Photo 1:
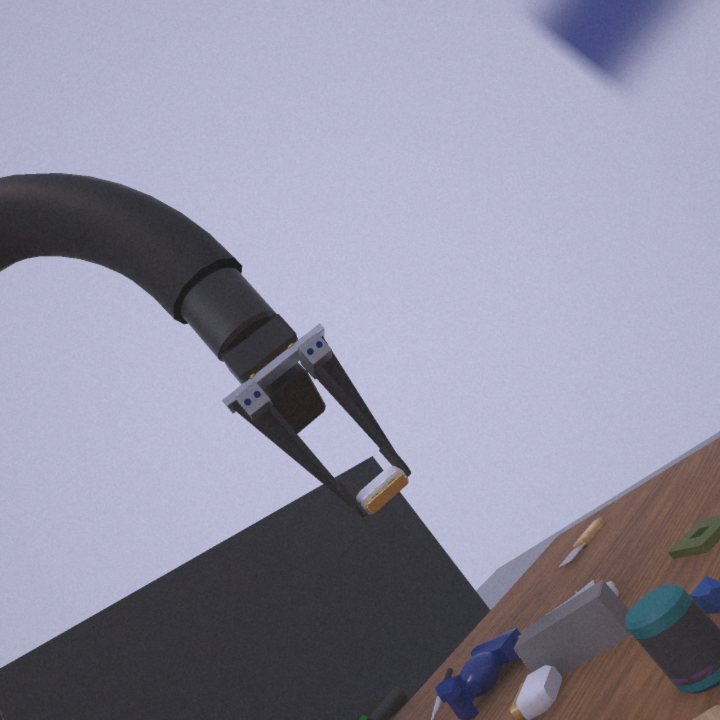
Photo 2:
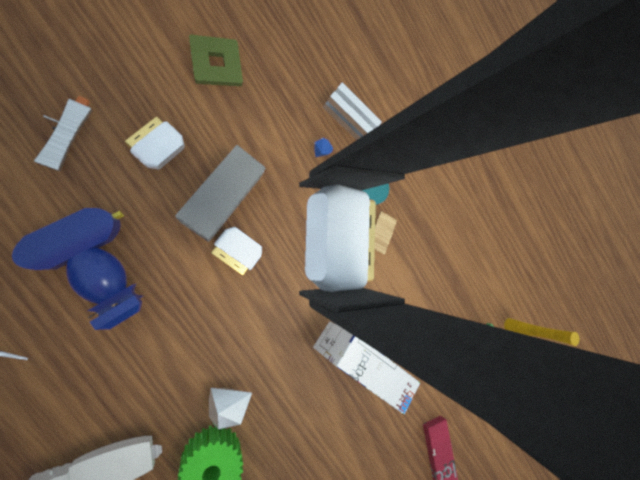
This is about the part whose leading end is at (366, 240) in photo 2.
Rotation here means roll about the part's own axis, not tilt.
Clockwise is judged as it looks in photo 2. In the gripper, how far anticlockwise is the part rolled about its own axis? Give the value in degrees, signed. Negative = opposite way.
0
